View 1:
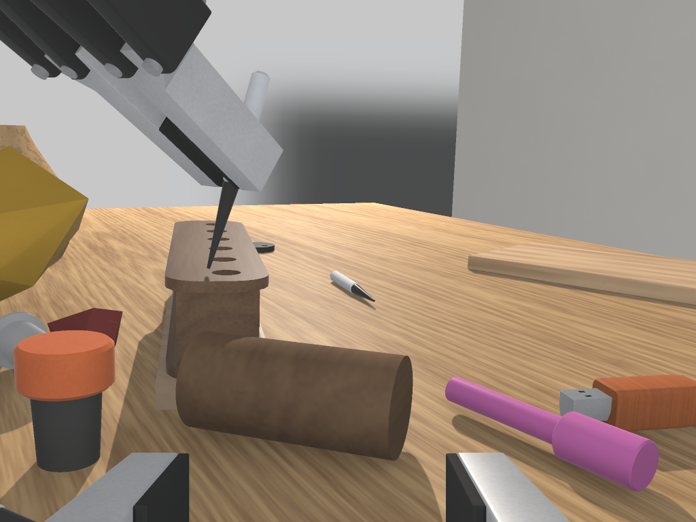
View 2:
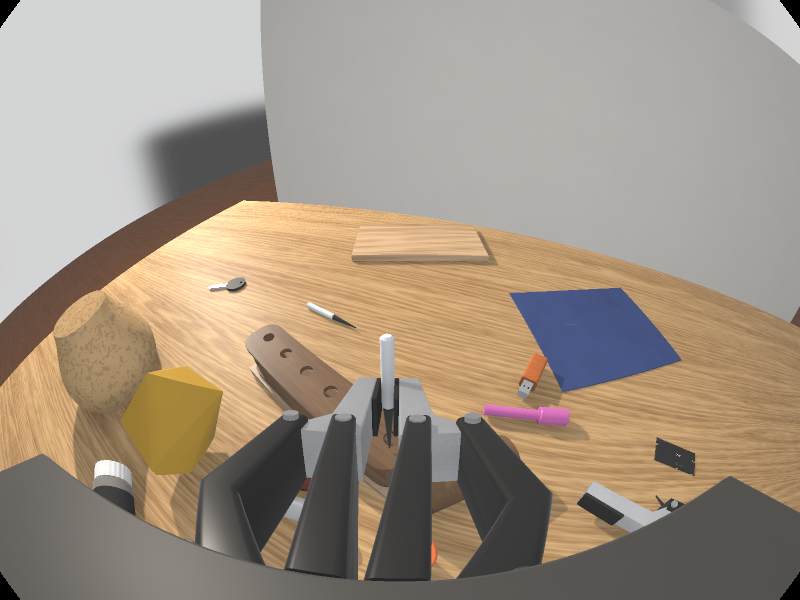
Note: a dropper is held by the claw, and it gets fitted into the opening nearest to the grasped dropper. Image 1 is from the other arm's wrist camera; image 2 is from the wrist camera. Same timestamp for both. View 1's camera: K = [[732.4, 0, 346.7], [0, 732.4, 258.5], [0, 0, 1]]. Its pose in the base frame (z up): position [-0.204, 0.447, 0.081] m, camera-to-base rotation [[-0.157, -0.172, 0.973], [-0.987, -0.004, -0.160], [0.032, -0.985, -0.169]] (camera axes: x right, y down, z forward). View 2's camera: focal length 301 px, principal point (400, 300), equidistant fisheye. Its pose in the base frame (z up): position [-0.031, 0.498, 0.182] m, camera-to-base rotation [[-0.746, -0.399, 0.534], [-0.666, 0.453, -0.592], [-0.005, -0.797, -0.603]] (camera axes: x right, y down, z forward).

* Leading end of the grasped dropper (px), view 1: (208, 268)
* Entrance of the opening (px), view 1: (226, 272)
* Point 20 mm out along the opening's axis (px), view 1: (226, 207)
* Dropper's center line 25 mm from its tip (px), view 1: (229, 189)
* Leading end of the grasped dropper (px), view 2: (389, 447)
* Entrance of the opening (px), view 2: (391, 438)
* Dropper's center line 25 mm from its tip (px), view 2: (388, 410)
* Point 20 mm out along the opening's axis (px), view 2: (390, 419)
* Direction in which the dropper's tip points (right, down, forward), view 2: [0.00, 0.95, 0.30]
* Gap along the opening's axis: 1.9 mm
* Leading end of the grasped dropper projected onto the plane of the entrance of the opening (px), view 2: (389, 449)
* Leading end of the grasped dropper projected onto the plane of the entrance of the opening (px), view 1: (208, 274)
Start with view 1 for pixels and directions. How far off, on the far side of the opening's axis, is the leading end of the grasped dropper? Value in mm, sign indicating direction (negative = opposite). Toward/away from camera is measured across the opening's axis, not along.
-3.4
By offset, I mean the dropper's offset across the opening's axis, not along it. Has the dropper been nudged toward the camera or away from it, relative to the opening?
Toward it
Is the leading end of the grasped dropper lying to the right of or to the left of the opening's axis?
Left
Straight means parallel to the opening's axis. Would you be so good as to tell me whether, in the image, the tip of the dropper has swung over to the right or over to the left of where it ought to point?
It has swung 14.9° over to the left.
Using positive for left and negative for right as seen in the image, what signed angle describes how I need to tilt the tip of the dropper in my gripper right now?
-14.9°
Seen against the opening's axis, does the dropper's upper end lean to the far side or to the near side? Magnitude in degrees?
12.9° to the far side
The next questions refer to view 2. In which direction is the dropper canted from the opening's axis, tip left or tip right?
Left
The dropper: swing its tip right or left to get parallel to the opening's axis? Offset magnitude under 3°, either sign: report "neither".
neither
